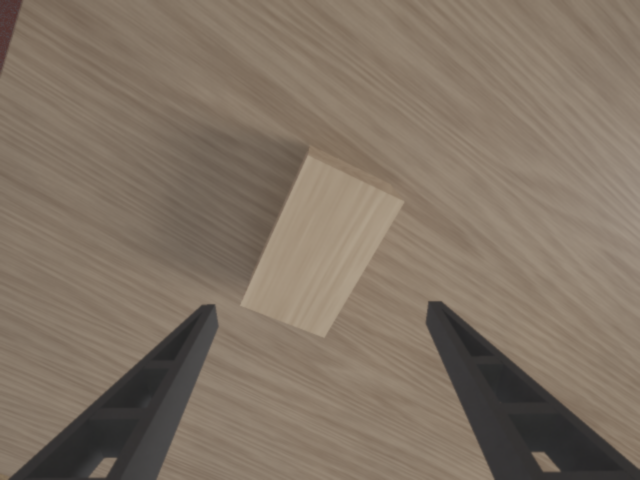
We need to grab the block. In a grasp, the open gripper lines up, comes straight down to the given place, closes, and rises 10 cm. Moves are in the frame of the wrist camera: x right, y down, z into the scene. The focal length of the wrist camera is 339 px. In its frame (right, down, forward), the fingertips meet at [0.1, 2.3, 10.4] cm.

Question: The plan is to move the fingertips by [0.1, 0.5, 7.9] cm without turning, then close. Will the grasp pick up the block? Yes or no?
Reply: No

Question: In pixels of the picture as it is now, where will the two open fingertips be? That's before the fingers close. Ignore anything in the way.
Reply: [264, 291] and [383, 289]

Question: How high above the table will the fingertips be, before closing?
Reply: 0.7 cm

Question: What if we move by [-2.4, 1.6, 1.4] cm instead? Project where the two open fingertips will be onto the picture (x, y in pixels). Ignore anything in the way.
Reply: [160, 352] and [345, 349]

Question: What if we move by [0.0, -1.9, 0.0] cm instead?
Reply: [217, 252] and [426, 249]

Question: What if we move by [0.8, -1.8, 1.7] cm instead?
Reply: [253, 255] and [433, 252]
